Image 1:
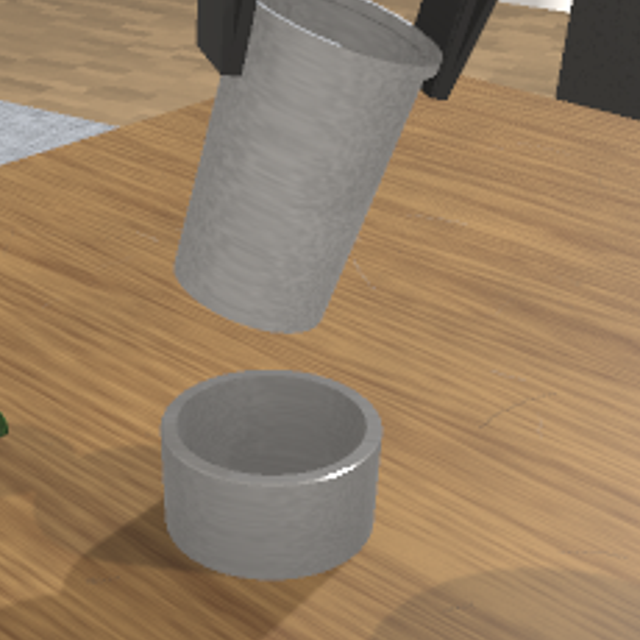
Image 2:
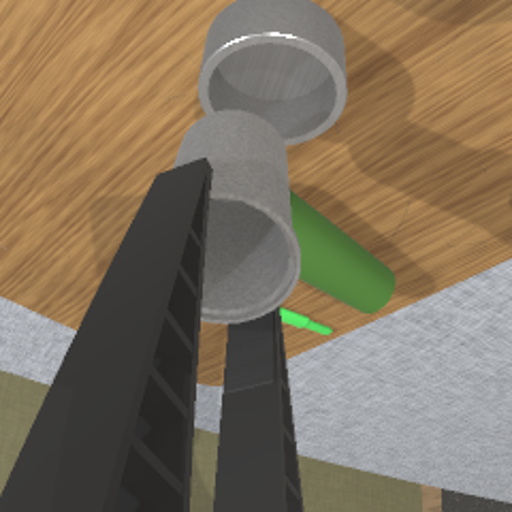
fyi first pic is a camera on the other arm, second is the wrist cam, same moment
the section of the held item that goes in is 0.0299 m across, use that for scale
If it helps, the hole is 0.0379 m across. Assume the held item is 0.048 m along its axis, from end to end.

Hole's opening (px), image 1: (271, 422)
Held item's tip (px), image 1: (249, 289)
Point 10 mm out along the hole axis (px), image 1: (272, 376)
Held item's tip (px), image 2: (232, 158)
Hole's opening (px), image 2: (272, 94)
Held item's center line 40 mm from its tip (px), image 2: (222, 240)
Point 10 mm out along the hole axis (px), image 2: (271, 117)
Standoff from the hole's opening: 22.7 mm
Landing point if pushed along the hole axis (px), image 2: (238, 105)
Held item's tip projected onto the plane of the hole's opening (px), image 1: (249, 396)
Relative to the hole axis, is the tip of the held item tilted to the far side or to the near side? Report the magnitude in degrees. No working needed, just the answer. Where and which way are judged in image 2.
Far side, 17.7°
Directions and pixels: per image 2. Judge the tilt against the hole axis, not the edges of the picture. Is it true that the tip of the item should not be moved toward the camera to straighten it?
No
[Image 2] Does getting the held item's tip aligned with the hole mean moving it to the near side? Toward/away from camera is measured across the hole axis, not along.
Yes
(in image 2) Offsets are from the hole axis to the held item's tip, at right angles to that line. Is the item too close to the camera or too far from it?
Too far
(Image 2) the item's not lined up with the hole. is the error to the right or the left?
to the left
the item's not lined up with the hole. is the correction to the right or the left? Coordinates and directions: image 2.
to the right
